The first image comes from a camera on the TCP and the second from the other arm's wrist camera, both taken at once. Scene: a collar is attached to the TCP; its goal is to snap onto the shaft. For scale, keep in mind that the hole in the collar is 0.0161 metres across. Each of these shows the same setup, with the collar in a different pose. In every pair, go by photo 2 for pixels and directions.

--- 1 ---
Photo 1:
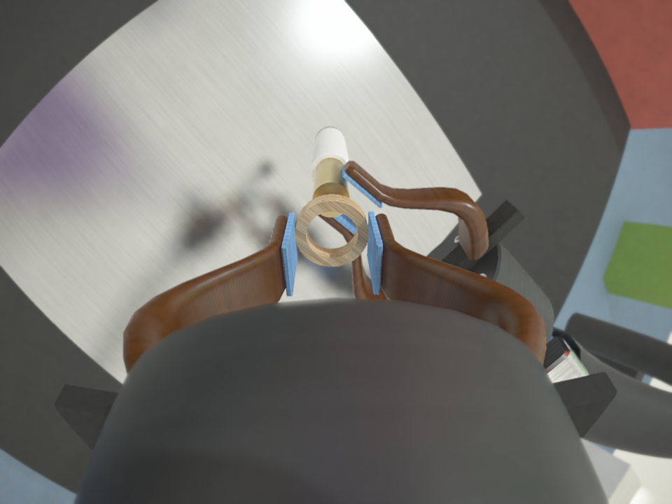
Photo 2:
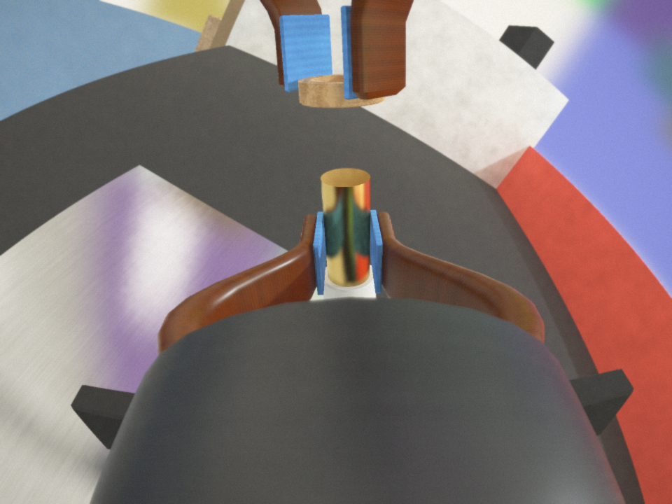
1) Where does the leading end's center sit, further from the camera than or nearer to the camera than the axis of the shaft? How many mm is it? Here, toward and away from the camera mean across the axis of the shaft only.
0 mm

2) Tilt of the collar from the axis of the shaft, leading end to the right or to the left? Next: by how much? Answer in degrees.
0 degrees

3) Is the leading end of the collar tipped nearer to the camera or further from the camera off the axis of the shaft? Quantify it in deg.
0 degrees
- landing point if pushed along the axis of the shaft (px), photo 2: [345, 177]
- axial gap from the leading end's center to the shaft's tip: 23 mm

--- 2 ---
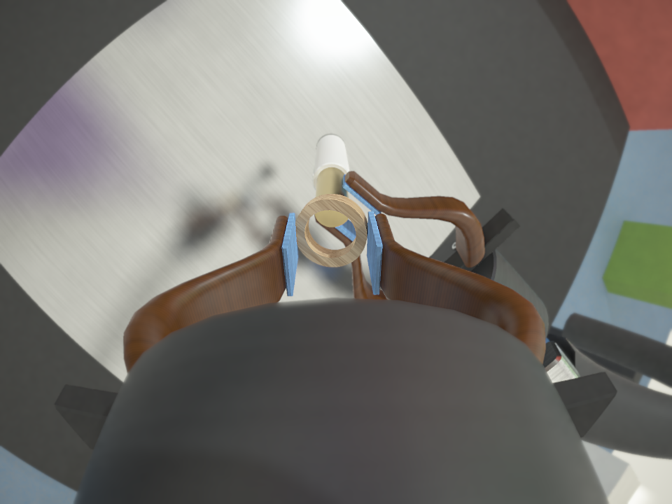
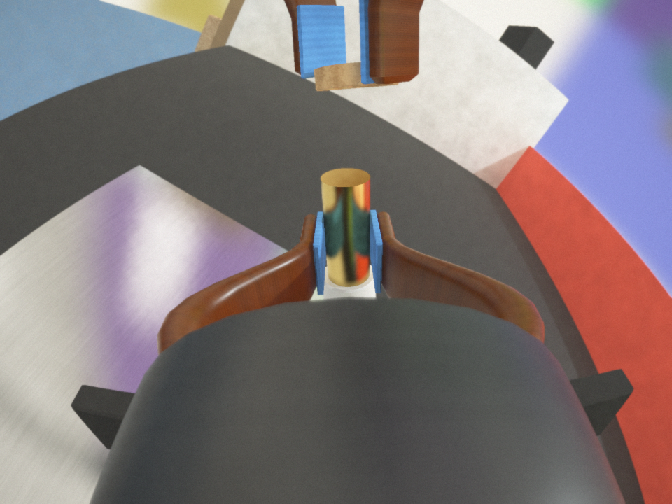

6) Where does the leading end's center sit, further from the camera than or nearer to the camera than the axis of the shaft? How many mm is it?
further, 4 mm

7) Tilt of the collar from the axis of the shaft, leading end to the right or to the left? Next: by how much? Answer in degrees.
right, 3 degrees

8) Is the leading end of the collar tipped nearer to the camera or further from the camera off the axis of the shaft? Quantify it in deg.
nearer, 10 degrees
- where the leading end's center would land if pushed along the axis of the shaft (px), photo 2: [359, 171]
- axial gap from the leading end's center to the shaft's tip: 26 mm

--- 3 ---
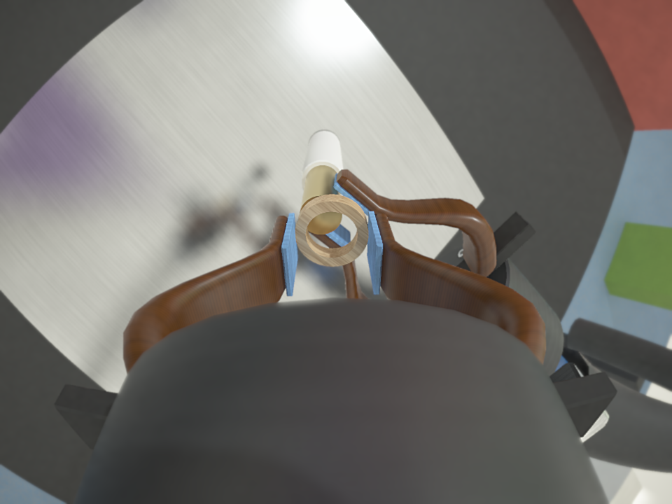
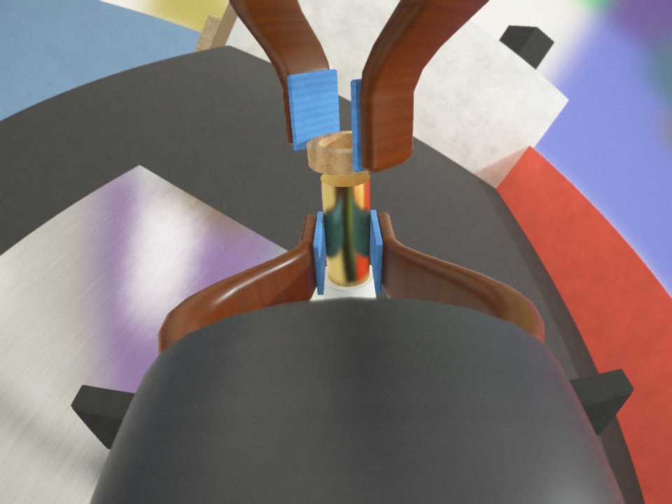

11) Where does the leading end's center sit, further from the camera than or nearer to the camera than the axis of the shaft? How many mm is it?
nearer, 4 mm

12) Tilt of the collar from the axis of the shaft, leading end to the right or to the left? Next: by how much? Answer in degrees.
right, 2 degrees

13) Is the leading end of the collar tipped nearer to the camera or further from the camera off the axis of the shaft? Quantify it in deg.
nearer, 2 degrees
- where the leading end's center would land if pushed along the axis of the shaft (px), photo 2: [351, 181]
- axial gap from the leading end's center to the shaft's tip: 6 mm
